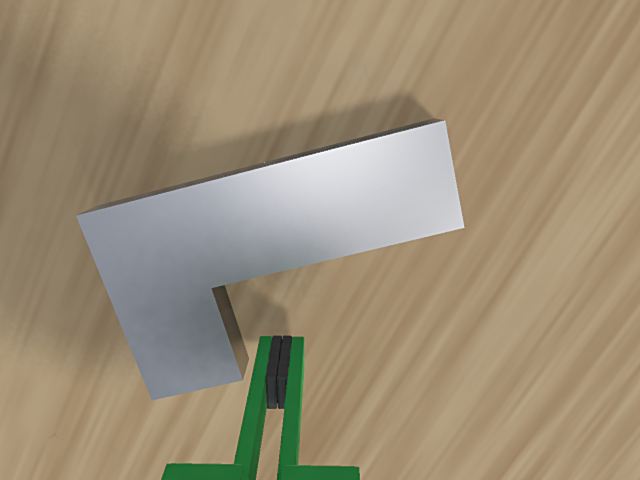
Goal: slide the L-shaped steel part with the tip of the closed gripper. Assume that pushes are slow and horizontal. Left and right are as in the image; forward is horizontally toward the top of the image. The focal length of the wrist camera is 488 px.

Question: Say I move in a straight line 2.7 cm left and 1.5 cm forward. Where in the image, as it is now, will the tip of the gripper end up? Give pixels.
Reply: (170, 294)

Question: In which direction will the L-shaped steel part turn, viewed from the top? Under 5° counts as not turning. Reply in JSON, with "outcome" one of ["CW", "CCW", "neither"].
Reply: {"outcome": "CW"}

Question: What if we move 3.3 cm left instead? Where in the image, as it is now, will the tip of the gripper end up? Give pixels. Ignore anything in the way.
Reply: (152, 348)

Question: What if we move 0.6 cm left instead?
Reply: (257, 349)
